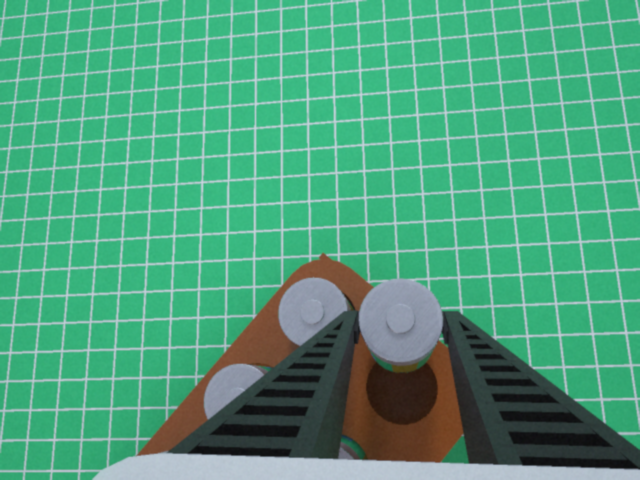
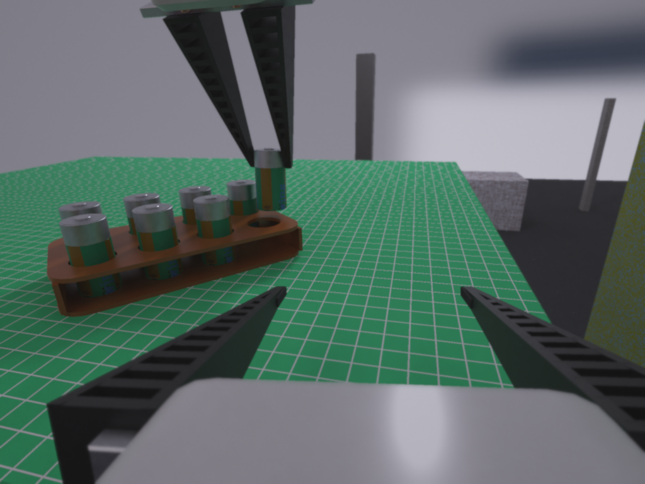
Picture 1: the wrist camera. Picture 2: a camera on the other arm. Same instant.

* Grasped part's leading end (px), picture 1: (400, 339)
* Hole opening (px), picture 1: (401, 387)
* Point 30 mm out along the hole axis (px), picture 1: (401, 388)
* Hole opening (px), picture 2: (263, 222)
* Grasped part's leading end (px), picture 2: (271, 208)
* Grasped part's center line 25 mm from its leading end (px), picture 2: (270, 179)
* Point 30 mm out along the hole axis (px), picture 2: (260, 187)
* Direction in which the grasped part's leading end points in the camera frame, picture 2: [0.00, 0.95, 0.32]
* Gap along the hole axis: 7.2 mm
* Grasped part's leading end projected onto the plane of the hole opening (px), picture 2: (272, 215)
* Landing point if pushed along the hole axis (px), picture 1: (400, 340)
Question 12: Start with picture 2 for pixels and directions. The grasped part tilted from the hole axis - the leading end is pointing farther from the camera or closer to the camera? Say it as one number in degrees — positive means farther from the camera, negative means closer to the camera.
-2.3
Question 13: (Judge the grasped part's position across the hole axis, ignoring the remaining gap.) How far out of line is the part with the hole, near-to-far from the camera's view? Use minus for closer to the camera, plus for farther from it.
+16.8 mm
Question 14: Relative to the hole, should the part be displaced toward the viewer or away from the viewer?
Toward the viewer
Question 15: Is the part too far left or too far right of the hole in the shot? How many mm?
Right, 7.8 mm
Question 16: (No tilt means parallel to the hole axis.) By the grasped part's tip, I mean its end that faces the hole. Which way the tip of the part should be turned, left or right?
It should be turned to the right.
